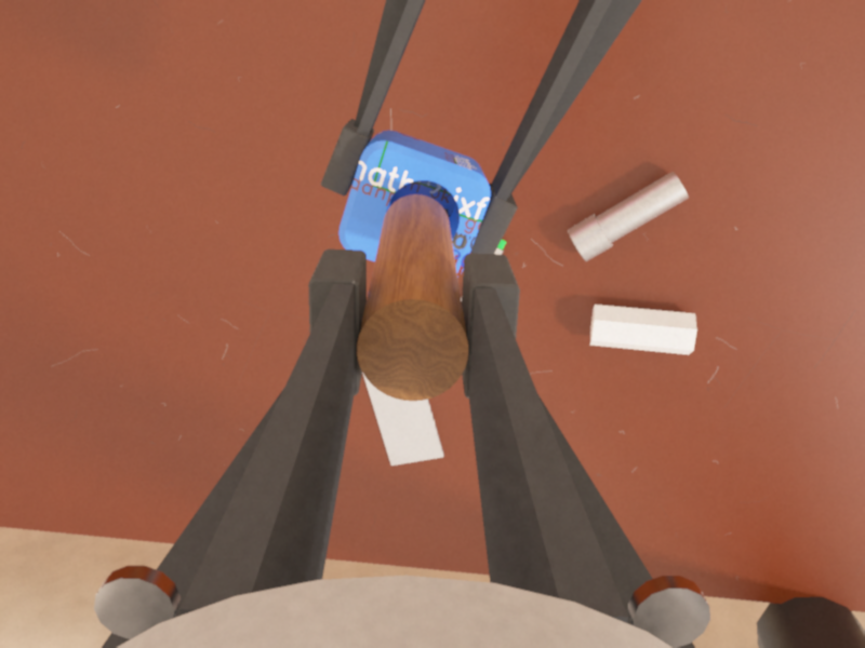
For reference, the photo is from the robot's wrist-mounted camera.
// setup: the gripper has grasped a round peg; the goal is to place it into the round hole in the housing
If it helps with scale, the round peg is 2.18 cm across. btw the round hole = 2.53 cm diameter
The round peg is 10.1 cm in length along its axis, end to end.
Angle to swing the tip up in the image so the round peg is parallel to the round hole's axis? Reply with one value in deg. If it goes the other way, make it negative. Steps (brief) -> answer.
Tip at (416, 227)
50 mm back along its center line: (414, 273)
If it were straight, that would be at (413, 270)
The difference has a component of 2.8 px down in the image
At about 3.68 px/mm, that's 2.8 / 3.68 = 0.8 mm
Its back end leans asin(0.8 / 50) = 1° that way, so its tip points up in the image
So: -1
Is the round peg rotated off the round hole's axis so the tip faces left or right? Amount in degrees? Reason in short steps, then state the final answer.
Tip at (416, 227)
50 mm back along its center line: (414, 273)
If it were straight, that would be at (413, 270)
The difference has a component of 1.8 px right
At about 3.83 px/mm, that's 1.8 / 3.83 = 0.5 mm
Its back end leans asin(0.5 / 50) = 1° that way, so its tip points left
So: Left, 1°
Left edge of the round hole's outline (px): (385, 217)
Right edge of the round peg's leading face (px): (449, 227)
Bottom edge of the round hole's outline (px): (423, 253)
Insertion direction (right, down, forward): [0.00, -0.35, 0.94]
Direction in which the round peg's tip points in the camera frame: [-0.01, -0.37, 0.93]
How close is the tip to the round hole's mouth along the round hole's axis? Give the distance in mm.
Can't tell exactly from nearly end-on: roughly 0 to 23 mm. A look from the side would settle it.
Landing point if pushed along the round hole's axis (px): (416, 219)
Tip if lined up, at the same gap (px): (422, 225)
